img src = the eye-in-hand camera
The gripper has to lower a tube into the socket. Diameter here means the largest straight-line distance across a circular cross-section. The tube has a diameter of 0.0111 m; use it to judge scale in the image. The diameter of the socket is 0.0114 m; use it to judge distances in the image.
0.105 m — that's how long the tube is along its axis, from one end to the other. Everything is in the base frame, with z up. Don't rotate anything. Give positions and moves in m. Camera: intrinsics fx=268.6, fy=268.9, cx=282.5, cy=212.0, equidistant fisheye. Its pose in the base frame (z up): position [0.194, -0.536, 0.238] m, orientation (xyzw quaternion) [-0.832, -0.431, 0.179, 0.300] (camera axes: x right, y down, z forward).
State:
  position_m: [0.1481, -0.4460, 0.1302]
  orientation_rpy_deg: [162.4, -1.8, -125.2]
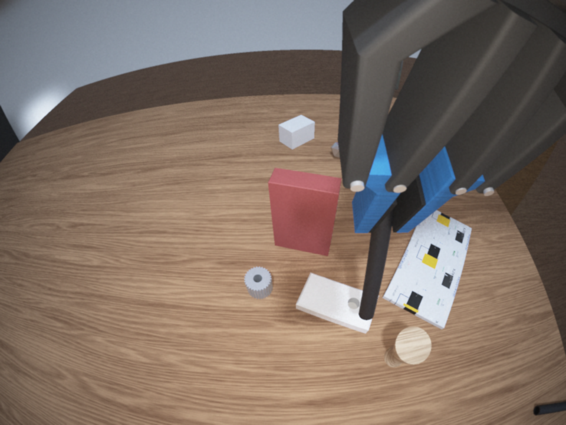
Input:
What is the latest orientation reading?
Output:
[162.4, -1.8, -125.2]
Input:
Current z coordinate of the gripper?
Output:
0.1302
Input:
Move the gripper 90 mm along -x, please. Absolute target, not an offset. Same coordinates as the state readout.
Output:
[0.0581, -0.4460, 0.1302]
